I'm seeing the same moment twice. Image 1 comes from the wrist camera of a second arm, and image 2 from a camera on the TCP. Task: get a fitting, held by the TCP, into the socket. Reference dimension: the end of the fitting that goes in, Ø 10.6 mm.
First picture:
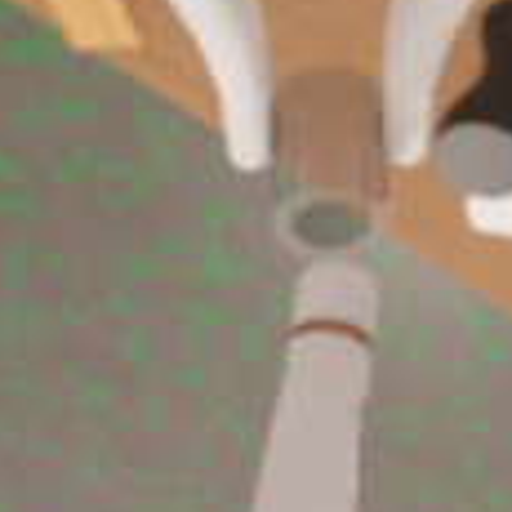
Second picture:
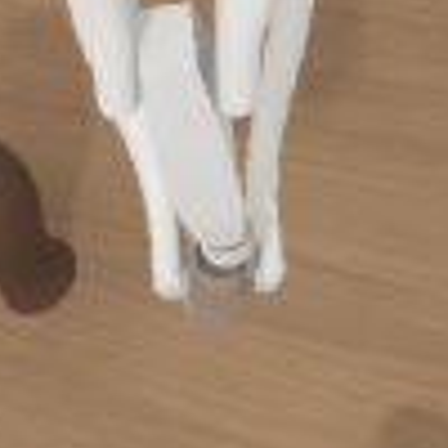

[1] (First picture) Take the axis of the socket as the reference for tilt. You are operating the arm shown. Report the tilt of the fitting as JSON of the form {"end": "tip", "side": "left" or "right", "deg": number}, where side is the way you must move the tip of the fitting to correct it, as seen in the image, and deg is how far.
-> {"end": "tip", "side": "left", "deg": 8}

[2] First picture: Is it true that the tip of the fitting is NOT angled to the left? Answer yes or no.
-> yes

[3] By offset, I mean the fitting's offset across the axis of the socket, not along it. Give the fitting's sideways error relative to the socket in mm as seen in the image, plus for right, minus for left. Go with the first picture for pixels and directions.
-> +1.0 mm

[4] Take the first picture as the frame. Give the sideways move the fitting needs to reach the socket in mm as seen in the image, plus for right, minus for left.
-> -1.0 mm

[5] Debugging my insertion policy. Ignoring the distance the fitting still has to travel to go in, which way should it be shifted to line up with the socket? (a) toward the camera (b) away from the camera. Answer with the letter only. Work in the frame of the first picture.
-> a

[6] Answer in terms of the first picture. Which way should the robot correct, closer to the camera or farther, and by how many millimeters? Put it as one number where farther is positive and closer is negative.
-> -1.7 mm

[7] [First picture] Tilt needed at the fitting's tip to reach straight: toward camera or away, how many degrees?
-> Away, 4°
